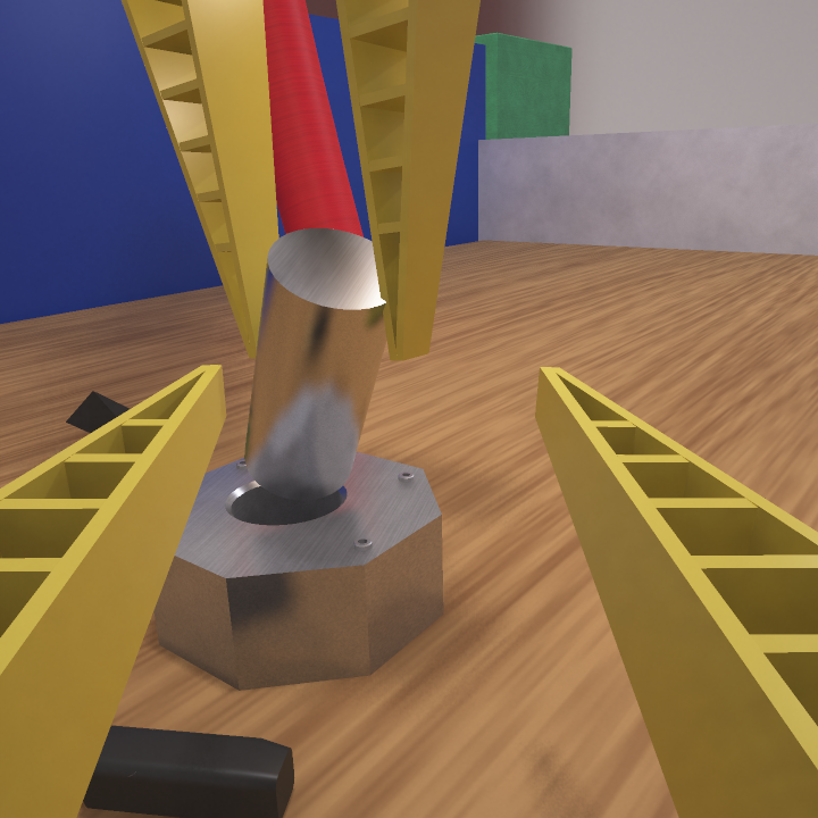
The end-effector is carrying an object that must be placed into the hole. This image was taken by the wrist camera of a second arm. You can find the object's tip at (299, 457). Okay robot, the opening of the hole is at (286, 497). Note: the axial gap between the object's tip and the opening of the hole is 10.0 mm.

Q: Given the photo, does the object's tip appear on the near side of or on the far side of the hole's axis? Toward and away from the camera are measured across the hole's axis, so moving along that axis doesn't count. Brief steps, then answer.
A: Leading end at (299, 457), hole at (286, 497)
Gap along the axis ≈ 10.0 mm
Pushed straight in, it lands at (301, 490)
Its miss has a component of 5.7 px to the far side
Scale that way ≈ 1.47 px/mm
Offset = 5.7 / 1.47 = 3.9 mm
Answer: far side

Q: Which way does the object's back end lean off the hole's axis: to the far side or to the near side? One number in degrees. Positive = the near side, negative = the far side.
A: +29

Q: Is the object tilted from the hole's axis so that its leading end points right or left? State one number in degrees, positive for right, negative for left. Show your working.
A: Leading end at (299, 457)
50 mm back along its center line: (326, 317)
If it were straight, that would be at (284, 276)
The difference has a component of 35.2 px right
At about 4.12 px/mm, that's 35.2 / 4.12 = 8.5 mm
Its back end leans asin(8.5 / 50) = 10° that way, so its leading end points left
Answer: -10

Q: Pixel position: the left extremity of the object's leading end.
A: (244, 456)

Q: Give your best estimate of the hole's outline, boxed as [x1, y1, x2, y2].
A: [230, 475, 341, 522]

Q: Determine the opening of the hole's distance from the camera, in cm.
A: 21.2 cm

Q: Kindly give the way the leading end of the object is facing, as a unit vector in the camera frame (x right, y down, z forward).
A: [-0.23, 0.70, 0.68]

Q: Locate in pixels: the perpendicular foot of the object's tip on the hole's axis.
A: (283, 464)
